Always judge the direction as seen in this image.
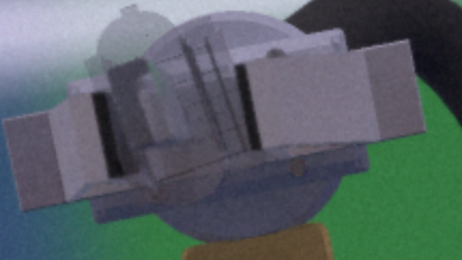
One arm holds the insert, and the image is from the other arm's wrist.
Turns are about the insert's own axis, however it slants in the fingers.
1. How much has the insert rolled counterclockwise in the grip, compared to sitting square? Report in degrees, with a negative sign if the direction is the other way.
8.4
